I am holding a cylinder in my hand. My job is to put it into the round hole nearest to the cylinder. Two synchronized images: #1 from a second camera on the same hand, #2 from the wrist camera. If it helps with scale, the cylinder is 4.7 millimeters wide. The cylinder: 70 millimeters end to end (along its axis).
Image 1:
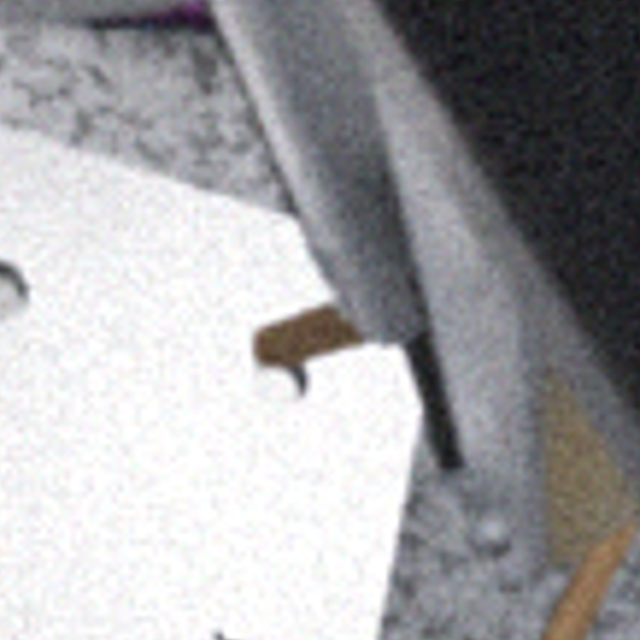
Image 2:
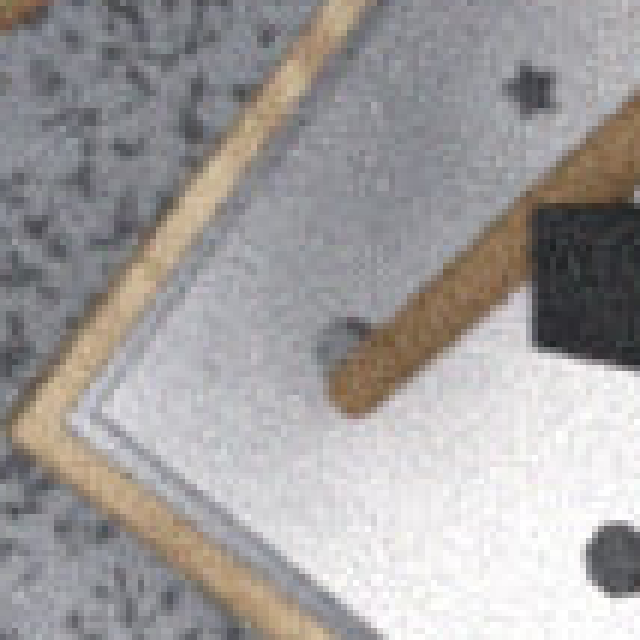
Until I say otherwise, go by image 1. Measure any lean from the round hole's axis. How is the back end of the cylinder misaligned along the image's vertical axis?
Tilted down

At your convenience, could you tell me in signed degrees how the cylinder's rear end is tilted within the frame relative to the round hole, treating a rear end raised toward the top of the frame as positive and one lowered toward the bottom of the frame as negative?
-15°

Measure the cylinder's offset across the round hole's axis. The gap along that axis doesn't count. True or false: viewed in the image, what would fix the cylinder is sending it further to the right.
True

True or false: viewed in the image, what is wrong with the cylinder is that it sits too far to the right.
False

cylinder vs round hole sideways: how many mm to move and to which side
1 mm, right

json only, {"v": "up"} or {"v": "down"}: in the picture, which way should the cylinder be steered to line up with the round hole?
{"v": "down"}

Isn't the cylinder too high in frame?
Yes

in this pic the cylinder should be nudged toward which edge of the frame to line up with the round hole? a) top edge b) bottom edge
b
